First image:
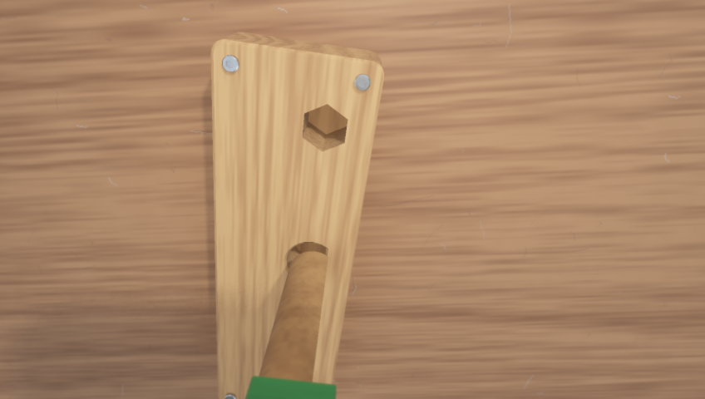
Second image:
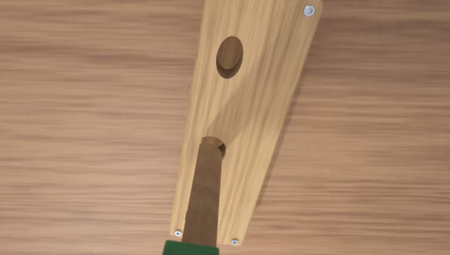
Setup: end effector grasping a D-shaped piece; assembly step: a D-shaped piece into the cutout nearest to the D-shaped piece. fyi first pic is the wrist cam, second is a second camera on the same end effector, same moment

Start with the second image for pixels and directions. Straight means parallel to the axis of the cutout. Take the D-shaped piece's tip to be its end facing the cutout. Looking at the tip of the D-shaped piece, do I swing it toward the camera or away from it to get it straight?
Away
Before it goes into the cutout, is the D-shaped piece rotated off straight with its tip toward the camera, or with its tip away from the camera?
It's rotated with its tip toward the camera.
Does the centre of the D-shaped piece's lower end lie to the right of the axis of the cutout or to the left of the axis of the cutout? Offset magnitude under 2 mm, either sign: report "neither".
neither
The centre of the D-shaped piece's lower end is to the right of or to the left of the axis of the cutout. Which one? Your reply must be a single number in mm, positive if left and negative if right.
1.4
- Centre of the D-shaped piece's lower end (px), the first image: (312, 271)
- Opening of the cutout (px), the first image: (310, 263)
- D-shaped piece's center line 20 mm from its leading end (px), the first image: (305, 311)
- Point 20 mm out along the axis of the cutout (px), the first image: (302, 305)
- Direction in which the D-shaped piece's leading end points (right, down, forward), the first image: [0.01, -0.39, 0.92]
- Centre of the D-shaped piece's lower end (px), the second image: (206, 155)
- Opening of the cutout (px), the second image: (210, 150)
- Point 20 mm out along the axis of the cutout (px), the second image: (206, 175)
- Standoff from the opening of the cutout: 4.4 mm
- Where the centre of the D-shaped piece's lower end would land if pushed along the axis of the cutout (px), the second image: (207, 150)
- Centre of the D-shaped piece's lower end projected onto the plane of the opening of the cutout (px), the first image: (314, 263)
